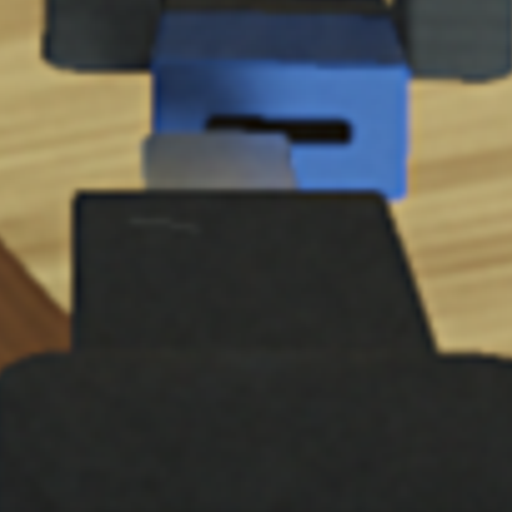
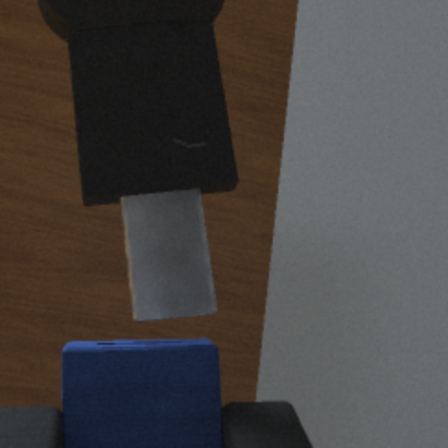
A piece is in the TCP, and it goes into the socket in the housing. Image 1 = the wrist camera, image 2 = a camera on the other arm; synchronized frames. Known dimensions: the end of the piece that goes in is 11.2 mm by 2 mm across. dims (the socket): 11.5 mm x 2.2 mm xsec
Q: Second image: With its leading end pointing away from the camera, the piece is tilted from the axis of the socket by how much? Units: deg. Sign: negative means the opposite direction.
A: -7
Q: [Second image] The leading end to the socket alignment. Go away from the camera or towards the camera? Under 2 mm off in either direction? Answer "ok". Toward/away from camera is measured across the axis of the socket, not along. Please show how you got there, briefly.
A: The second image: leading end at (175, 317), socket at (139, 343)
The first image: leading end at (213, 144), socket at (278, 130)
Let g be the gap along the axis, d the offset away from the second image's camera, and s the offset to the right in the second image
s ≈ 4.9 mm
In the second image it looks 3.1 mm out along the axis: 1.0 g + 0.08 d = 3.1
In the first image it looks 0.8 mm out along the axis: 0.25 g + 0.96 d - 0.12 s = 0.8
Solving: g = 3.0 mm, d = 0.7 mm
Answer: ok
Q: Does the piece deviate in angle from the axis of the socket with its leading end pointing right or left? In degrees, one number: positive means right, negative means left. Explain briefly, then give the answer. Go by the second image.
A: Leading end at (175, 317)
30 mm back along its center line: (148, 100)
If it were straight, that would be at (165, 93)
The difference has a component of 17.6 px left
At about 6.96 px/mm, that's 17.6 / 6.96 = 2.5 mm
Its tail end leans asin(2.5 / 30) = 5° that way, so its leading end points right
Answer: 5
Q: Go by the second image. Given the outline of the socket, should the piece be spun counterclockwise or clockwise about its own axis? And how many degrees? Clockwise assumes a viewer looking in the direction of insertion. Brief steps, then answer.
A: Across its leading end, its midline runs from (135, 321) to (215, 313)
Matched to the socket, that would run from (135, 321) to (215, 313)
So it's rolled about 0°
Answer: 0°
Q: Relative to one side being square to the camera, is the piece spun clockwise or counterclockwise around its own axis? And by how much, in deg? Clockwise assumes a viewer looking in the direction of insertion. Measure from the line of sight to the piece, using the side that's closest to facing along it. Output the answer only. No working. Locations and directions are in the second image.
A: Counterclockwise, 3°
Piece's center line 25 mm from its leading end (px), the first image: (239, 295)
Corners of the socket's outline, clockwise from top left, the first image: (204, 114), (354, 117), (353, 147), (203, 143)
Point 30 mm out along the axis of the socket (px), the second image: (131, 114)
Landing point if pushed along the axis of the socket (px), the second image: (176, 342)
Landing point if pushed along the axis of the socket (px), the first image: (214, 134)
